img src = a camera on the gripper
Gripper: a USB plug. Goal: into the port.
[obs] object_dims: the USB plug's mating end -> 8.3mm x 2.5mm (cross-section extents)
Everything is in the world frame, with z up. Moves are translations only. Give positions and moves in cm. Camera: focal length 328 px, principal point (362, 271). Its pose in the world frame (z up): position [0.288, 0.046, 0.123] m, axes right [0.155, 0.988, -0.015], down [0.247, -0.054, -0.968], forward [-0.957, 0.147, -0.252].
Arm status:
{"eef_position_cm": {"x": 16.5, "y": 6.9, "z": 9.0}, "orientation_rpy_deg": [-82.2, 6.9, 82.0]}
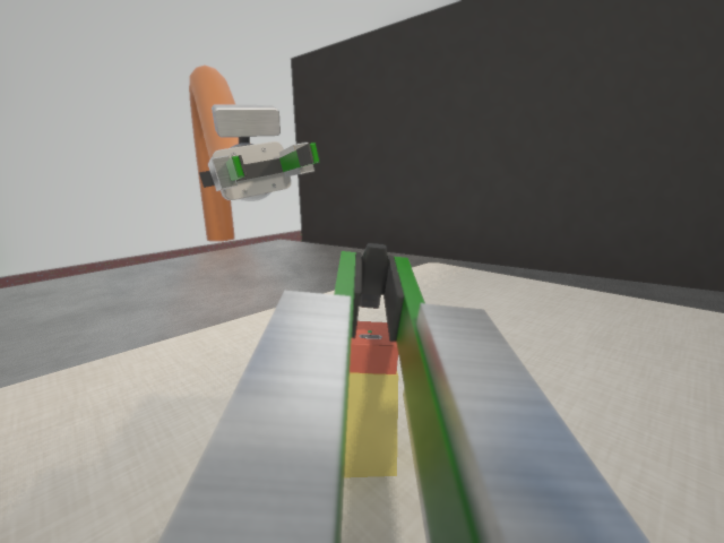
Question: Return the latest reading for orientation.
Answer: [-82.2, 6.9, 82.0]
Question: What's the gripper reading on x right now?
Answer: 16.5 cm
